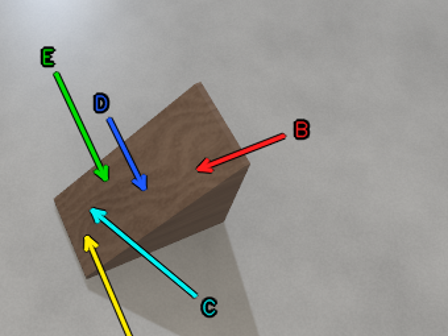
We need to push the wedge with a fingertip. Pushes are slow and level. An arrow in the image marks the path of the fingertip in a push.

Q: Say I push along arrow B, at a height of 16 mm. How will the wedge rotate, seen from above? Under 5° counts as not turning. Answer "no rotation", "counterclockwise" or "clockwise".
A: no rotation
